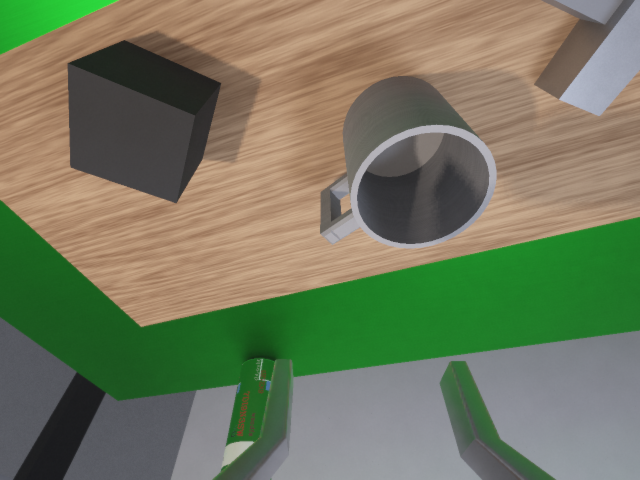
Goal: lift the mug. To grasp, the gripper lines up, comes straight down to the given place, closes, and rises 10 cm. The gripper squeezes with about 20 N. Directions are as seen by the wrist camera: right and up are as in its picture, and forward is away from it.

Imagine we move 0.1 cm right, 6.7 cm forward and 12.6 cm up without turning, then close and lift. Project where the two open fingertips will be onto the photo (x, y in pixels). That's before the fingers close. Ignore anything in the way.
[304, 87] and [399, 88]

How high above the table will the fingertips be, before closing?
4.3 cm

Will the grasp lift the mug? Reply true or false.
false
